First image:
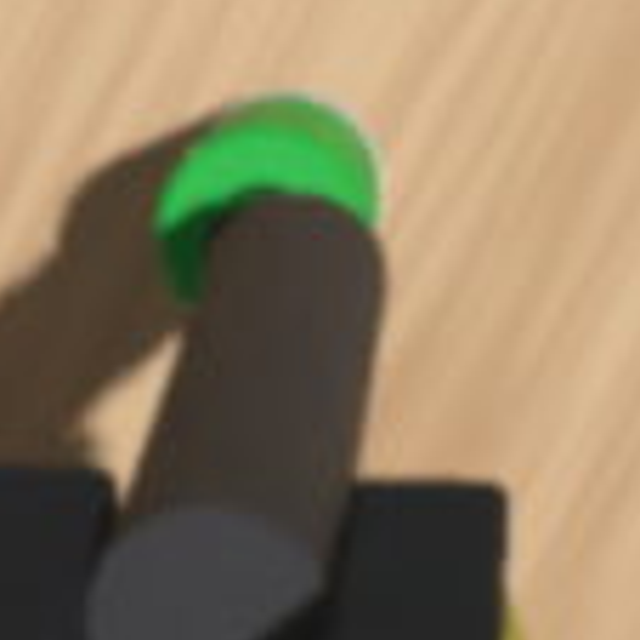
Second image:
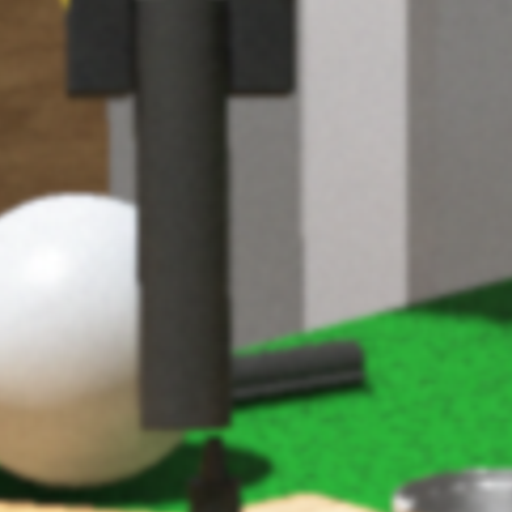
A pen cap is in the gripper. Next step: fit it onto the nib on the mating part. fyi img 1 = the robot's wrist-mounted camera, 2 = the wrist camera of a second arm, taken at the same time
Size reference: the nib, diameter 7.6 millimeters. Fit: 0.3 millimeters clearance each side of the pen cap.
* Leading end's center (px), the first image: [299, 276]
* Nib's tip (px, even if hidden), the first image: [248, 263]
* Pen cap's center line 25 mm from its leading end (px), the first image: [264, 409]
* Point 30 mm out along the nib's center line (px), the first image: [209, 340]
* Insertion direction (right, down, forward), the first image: [0.00, -0.10, 1.00]
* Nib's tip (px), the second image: [214, 437]
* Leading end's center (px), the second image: [186, 429]
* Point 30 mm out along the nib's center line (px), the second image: [210, 200]
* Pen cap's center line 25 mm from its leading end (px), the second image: [183, 230]
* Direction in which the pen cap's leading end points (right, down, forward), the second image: [0.01, 0.99, 0.14]
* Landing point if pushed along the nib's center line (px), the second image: [186, 437]
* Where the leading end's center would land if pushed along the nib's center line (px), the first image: [300, 274]
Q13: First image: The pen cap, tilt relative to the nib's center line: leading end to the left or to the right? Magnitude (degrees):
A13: Right, 1.5°
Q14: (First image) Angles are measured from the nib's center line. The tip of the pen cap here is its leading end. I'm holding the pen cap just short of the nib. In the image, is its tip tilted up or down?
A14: Up
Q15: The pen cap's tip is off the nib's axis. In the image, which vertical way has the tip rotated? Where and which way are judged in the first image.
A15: Up
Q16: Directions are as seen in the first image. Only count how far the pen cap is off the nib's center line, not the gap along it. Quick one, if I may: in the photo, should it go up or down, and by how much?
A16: Up, 0.7 mm
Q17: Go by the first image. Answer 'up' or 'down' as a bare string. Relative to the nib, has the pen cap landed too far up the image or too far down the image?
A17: down
